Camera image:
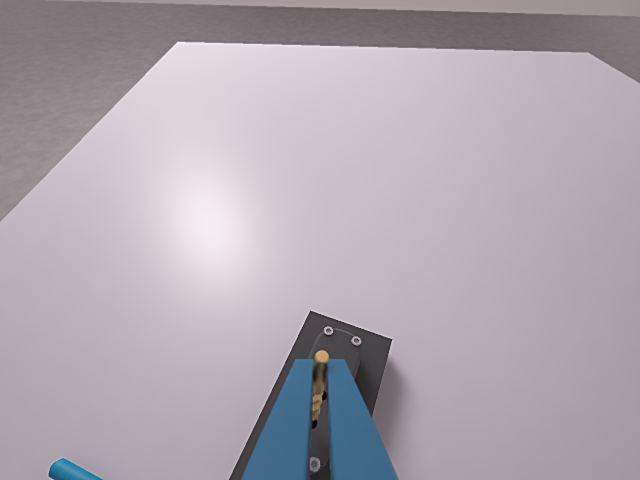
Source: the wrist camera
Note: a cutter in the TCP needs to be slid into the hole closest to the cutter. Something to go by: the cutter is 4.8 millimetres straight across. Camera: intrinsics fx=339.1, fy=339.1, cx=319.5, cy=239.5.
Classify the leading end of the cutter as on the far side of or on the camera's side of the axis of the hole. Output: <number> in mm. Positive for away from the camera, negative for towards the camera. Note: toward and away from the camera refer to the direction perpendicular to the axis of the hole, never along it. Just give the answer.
0.3
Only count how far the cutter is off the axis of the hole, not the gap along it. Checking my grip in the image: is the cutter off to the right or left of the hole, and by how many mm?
Right, 0.8 mm
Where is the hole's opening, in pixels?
(312, 423)
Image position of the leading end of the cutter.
(313, 417)
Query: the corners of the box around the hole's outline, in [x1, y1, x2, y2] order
[306, 417, 317, 429]
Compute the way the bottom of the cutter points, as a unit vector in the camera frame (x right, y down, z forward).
[-0.06, 0.70, 0.71]
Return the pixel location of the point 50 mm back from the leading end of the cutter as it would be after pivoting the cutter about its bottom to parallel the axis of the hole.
(315, 373)
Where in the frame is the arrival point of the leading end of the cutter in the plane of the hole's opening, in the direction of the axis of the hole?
(313, 422)
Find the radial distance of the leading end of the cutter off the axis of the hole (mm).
0.9 mm
